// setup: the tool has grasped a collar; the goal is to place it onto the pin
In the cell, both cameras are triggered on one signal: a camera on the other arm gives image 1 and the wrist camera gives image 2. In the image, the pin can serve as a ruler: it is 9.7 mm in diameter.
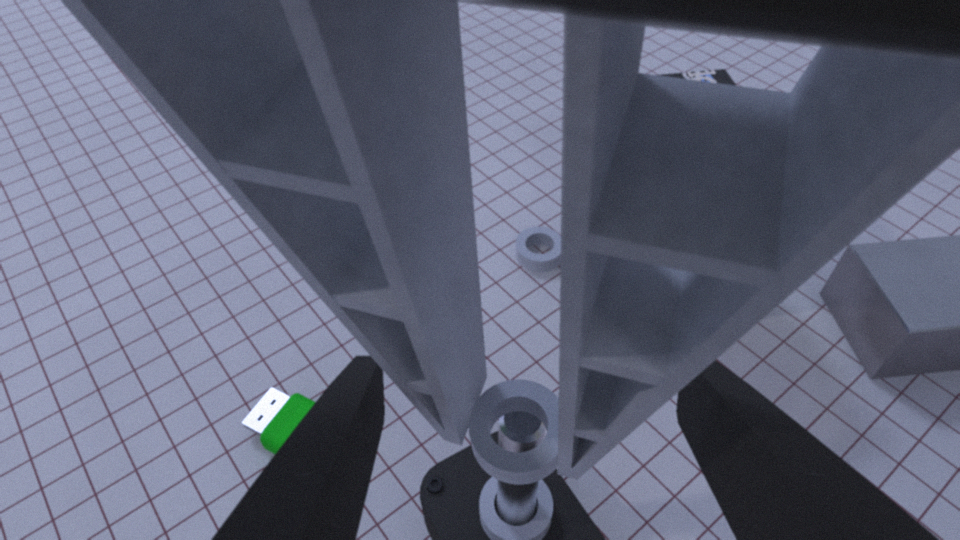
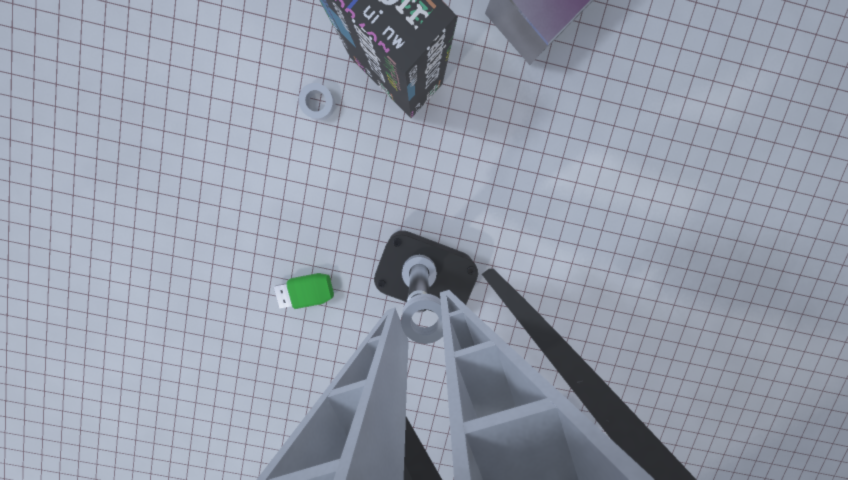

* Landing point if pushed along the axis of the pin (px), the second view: (424, 313)
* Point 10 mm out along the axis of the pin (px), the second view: (419, 311)

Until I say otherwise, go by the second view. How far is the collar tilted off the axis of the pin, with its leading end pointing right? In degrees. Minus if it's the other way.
0.9

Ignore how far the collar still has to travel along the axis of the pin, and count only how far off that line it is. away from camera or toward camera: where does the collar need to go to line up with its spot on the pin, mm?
toward camera, 5 mm

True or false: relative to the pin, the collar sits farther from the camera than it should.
True
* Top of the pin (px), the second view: (419, 302)
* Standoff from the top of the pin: 2 mm
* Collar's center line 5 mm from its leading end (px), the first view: (518, 426)
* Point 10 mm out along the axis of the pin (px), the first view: (524, 393)
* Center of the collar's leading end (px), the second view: (425, 314)
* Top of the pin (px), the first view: (522, 418)
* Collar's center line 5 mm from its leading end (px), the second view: (425, 320)
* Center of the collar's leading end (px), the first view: (519, 437)

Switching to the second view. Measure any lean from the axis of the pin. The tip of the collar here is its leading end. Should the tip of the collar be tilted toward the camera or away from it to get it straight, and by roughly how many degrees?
Away from the camera, 4.6°

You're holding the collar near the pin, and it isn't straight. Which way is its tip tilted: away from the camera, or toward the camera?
toward
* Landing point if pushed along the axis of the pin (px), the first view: (518, 441)
